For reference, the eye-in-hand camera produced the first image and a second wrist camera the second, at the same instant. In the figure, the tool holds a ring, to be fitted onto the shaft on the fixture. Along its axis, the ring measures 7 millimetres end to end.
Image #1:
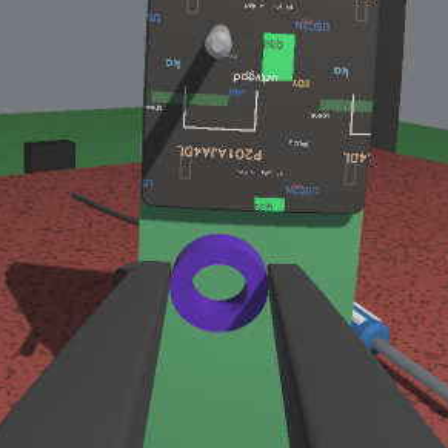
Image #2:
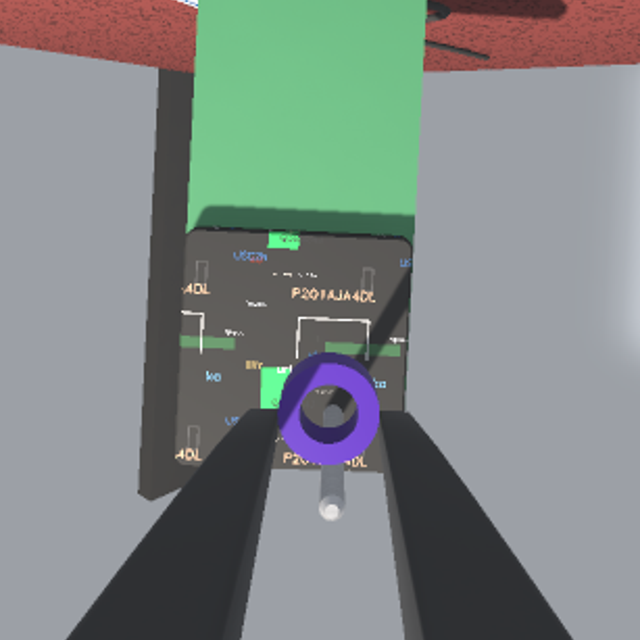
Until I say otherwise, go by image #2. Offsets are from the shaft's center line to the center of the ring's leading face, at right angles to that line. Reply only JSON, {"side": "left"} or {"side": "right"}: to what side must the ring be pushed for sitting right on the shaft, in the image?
{"side": "right"}
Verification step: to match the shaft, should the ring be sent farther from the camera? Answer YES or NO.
YES
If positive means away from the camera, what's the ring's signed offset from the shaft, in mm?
-43.9 mm
